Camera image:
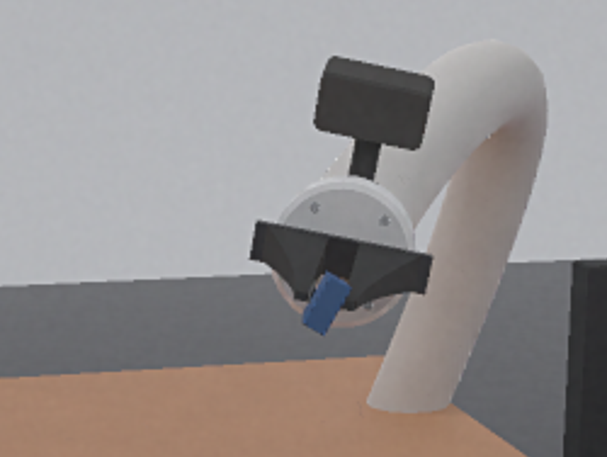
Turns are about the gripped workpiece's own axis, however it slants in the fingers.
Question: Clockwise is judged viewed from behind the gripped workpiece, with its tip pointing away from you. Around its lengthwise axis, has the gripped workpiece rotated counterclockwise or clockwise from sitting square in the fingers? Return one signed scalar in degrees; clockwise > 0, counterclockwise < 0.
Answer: -19.1

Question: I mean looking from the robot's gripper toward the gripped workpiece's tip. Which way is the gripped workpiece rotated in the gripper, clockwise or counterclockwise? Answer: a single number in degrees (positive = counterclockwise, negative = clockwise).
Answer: +19.1

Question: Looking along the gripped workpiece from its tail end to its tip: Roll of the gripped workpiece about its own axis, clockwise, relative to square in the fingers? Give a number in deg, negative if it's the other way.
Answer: -19.1

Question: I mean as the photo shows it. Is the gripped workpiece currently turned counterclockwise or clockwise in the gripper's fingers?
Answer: clockwise
